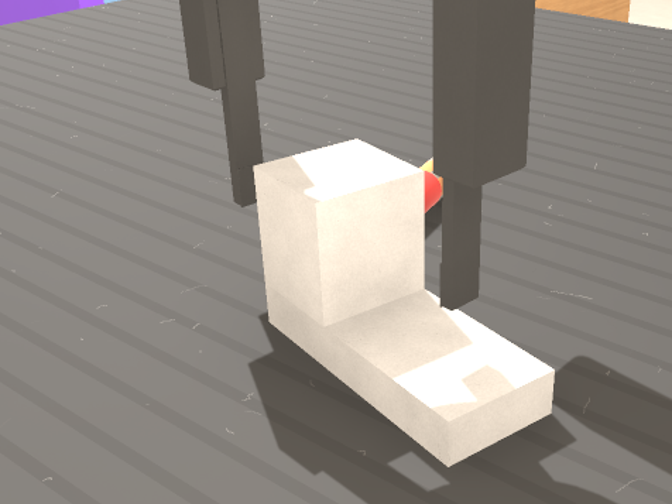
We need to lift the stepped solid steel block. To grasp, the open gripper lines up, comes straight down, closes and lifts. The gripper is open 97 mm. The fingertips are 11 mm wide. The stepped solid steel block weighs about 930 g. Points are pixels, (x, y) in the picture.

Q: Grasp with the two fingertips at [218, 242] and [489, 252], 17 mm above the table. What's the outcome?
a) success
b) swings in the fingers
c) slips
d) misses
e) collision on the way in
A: c
